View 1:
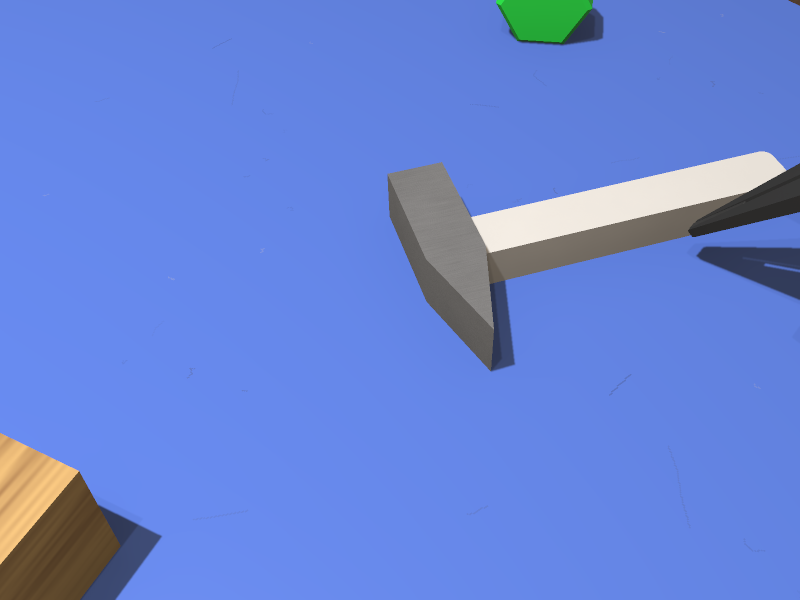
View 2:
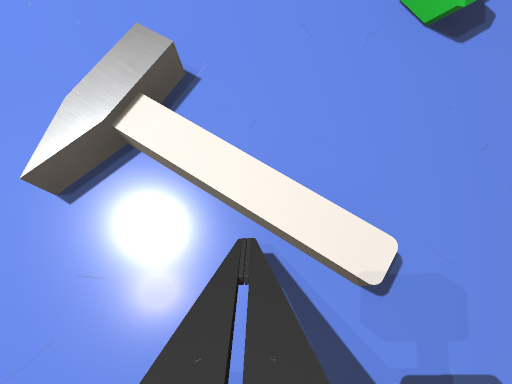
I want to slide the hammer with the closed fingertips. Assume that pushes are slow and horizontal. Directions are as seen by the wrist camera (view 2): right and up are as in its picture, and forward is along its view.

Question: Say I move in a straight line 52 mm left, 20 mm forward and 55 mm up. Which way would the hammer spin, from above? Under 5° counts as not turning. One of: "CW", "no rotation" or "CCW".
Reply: CCW
